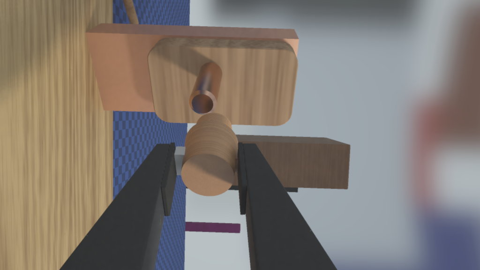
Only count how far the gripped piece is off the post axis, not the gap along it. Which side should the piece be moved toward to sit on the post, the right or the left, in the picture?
left

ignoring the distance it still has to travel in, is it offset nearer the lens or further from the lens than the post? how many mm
further from the lens, 7.1 mm

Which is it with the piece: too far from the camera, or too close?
Too far from the camera, 7.1 mm.

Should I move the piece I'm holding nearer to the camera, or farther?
I should move it nearer.

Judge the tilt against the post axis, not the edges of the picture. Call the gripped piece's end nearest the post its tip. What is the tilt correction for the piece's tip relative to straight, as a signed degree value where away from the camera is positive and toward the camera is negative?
+5°

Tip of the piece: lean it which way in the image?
Right

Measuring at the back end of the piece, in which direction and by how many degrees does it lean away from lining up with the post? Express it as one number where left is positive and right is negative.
-2°

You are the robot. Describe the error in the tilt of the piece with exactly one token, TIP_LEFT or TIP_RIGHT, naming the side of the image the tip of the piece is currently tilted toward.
TIP_LEFT
